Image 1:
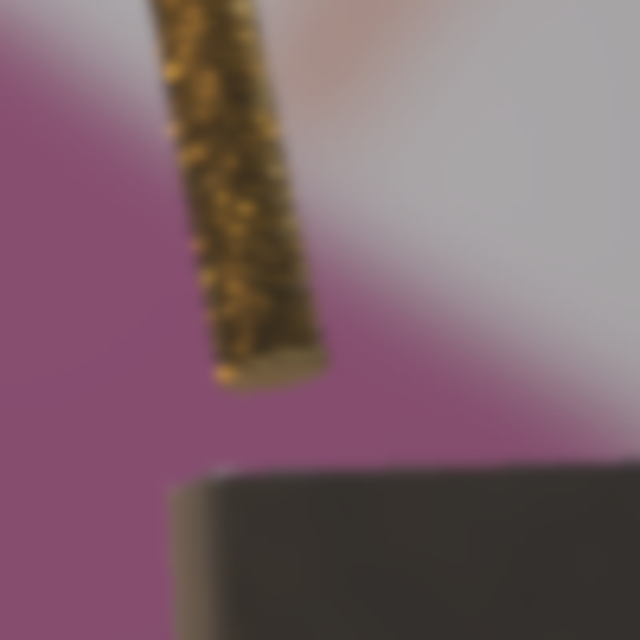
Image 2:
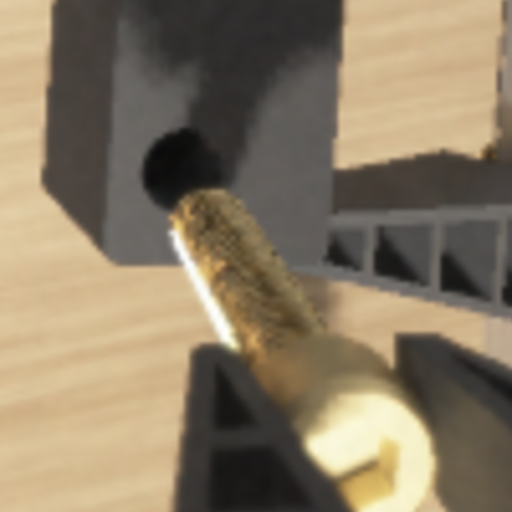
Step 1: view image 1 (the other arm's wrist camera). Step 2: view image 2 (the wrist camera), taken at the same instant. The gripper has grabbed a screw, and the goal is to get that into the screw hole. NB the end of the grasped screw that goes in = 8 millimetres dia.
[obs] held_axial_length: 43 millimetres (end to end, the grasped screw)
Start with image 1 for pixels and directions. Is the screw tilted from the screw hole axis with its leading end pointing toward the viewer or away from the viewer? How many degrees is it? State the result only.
Toward, 7°
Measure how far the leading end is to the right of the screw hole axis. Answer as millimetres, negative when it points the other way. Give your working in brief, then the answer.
Leading end at (274, 377), screw hole at (334, 482)
Gap along the axis ≈ 7.0 mm
Pushed straight in, it lands at (281, 483)
Its miss has a component of 52.0 px to the left
Scale that way ≈ 15.48 px/mm
Offset = 52.0 / 15.48 = 3.4 mm
Answer: -3.4
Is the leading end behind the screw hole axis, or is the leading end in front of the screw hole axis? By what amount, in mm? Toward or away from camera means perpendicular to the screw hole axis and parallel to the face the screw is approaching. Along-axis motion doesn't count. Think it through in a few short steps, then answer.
Image 1: leading end at (274, 377), screw hole at (334, 482)
Image 2: leading end at (208, 222), screw hole at (182, 171)
Let g be the gap along the axis, d the offset away from image 1's camera, and s the offset to the right in image 1
s ≈ -3.4 mm
In image 1 it looks 7.0 mm out along the axis: 1.0 g - 0.05 d = 7.0
In image 2 it looks 5.0 mm out along the axis: 0.42 g - 0.84 d - 0.34 s = 5.0
Solving: g = 6.9 mm, d = -1.1 mm
Answer: In front, 1.1 mm
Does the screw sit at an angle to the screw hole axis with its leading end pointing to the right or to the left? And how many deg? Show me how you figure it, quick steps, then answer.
Leading end at (274, 377)
20 mm back along its center line: (221, 106)
If it were straight, that would be at (255, 89)
The difference has a component of 35.8 px to the left
At about 14.37 px/mm, that's 35.8 / 14.37 = 2.5 mm
Its rear end leans asin(2.5 / 20) = 7° that way, so its leading end points to the right
Answer: Right, 7°
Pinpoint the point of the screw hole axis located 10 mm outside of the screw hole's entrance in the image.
(322, 331)
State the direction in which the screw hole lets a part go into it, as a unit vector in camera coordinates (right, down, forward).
[0.03, 0.97, -0.23]
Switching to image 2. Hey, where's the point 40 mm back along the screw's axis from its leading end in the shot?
(338, 442)
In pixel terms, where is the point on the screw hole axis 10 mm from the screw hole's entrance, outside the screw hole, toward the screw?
(217, 196)
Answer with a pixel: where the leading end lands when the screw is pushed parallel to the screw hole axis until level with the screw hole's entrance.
(184, 203)
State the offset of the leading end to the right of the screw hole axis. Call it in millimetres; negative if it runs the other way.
0.3
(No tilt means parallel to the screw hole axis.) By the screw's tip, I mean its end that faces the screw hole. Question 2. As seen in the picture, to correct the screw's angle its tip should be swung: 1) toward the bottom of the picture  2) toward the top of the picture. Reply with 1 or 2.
1
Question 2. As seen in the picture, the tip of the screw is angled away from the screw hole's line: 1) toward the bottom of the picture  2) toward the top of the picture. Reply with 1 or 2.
2
